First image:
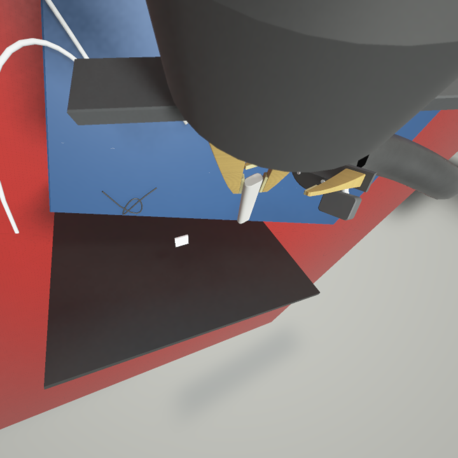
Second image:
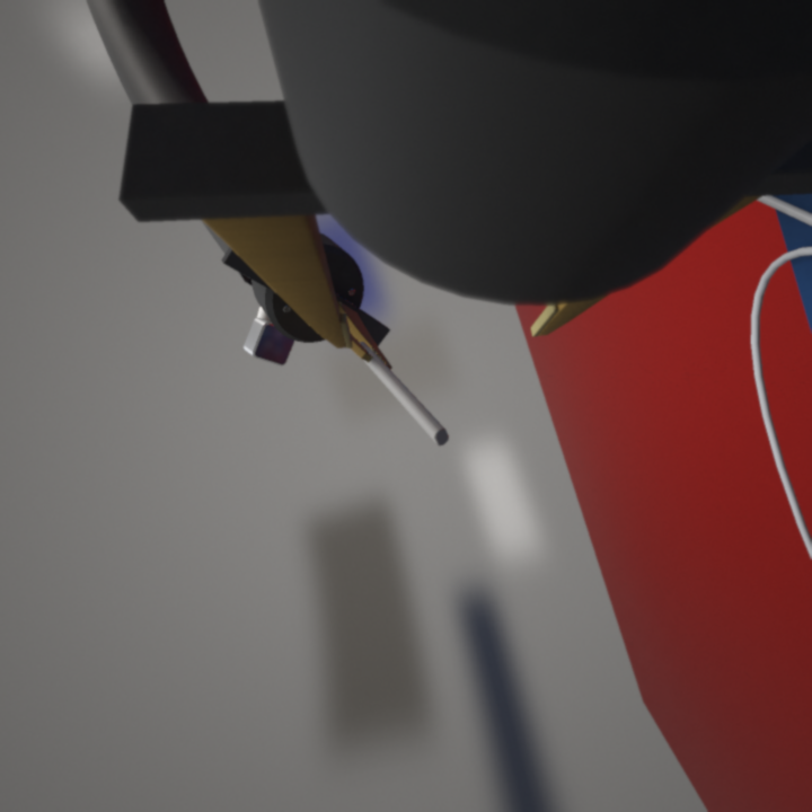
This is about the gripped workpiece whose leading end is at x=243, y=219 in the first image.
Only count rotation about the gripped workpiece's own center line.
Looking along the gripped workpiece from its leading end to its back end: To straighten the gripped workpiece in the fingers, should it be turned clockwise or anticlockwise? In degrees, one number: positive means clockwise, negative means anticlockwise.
-24
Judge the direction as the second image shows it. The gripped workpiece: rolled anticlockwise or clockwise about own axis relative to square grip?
Clockwise
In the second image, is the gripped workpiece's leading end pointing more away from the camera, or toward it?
Toward
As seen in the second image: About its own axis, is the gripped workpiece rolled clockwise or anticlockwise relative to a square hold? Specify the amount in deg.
24° clockwise
